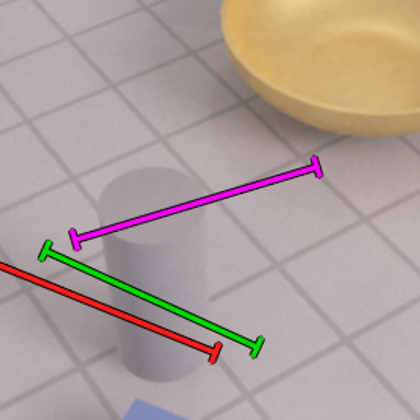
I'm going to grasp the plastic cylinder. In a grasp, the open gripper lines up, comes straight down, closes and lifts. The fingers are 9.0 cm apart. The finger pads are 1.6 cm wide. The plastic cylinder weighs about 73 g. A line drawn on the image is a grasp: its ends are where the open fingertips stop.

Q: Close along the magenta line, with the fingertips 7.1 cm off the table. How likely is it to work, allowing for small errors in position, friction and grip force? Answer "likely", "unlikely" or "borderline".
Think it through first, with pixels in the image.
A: Open fingertips: [74, 239] and [316, 166]
Way in: clear.
The fingers overlap it by 0.8 cm from their tips.
Width at the pads: 3.8 cm
Once gripped, the pads press on it about 5° from head-on.
Weight: about 73 g
Center of mass: [158, 279], 0.2 cm horizontally from the middle of where it's gripped
The pads can hold that.
Answer: likely
